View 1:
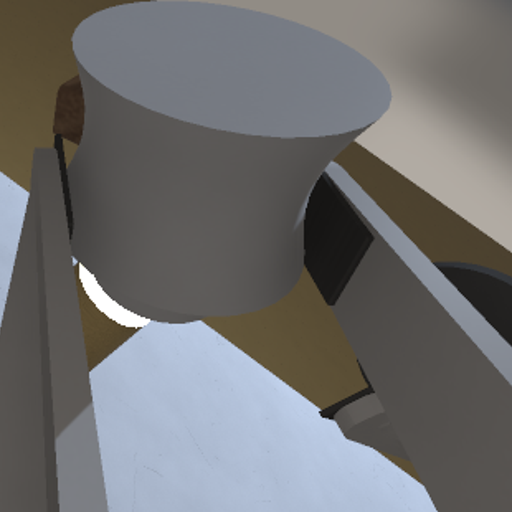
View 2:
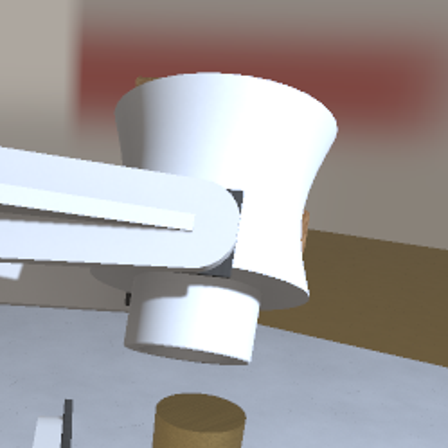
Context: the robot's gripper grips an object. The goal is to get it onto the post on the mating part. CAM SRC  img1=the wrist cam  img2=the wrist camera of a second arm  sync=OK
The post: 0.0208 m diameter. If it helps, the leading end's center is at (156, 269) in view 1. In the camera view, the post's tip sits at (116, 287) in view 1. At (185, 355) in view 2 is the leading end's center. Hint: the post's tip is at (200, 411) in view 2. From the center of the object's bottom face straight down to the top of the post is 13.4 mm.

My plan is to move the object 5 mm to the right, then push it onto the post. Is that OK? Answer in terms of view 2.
No. Tilt the object's rear end 2 degrees to the left and 27 degrees toward the viewer, pivoting on its leading end. Then make that move, and guide it straight on.
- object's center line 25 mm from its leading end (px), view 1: (183, 178)
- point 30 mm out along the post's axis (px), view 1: (203, 205)
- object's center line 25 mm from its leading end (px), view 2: (203, 244)
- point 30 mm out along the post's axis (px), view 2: (217, 284)
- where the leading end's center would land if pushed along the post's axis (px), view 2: (179, 408)
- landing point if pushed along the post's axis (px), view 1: (118, 304)
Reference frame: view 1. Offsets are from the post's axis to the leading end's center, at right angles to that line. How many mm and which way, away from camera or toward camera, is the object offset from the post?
4 mm toward the camera.
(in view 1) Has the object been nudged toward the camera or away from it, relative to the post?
Toward it
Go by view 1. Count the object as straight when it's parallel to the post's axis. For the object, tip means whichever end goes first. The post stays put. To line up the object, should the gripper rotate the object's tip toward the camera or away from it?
Rotate the tip 17° toward the camera.
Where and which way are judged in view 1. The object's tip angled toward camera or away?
away
